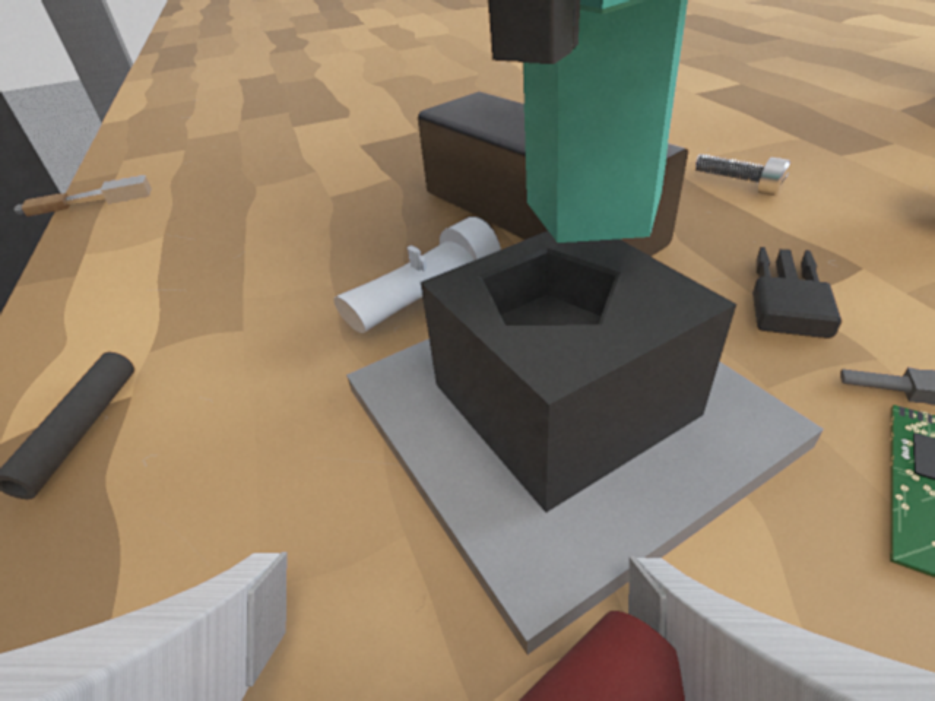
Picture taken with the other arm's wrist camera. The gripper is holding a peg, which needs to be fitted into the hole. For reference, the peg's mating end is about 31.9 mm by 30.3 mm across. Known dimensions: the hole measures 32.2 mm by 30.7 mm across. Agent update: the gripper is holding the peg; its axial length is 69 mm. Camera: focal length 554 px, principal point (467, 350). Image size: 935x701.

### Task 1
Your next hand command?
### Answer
Tilt the peg's rear end 2.7 degrees away from the camera, pivoting on its tip. Shift the peg 9.8 mm left and 14.1 mm towards the camera. Then guide it straight in.
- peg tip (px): (595, 208)
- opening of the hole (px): (549, 286)
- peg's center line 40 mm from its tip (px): (606, 16)
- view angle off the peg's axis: 60.6 degrees
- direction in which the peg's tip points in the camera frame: [0.11, 0.72, 0.68]
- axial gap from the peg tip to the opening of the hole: 13.1 mm
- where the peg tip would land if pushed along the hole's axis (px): (591, 256)
